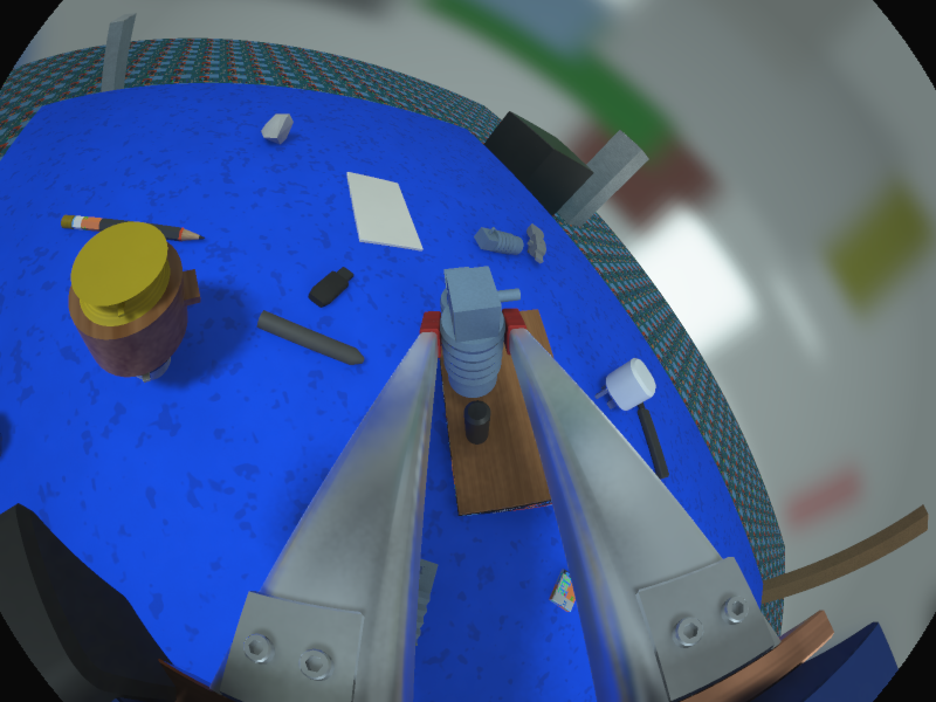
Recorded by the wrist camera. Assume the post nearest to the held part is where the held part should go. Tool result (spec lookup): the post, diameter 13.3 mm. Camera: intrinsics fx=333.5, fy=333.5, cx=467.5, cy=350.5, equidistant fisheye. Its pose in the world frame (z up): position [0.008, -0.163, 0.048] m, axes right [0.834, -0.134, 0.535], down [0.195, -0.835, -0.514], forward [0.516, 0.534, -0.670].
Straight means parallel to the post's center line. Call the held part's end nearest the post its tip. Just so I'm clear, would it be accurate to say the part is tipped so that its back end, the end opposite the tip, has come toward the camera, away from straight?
No
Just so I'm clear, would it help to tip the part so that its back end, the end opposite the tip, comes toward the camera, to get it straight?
Yes
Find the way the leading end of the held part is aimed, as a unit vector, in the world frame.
[0.55, -0.04, -0.84]
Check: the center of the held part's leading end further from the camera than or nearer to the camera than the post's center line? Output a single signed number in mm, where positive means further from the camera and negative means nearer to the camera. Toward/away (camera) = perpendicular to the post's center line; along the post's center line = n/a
9.3
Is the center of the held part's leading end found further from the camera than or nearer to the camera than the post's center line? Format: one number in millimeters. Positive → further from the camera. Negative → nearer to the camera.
9.3
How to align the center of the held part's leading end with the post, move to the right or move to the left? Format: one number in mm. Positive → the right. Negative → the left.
2.1
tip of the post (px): (477, 411)
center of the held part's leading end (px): (472, 376)
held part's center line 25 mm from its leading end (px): (472, 343)
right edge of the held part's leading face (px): (496, 376)
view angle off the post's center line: 22 degrees
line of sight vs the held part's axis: 31 degrees
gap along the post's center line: 18.4 mm
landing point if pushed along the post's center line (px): (473, 393)
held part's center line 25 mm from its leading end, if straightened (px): (472, 346)
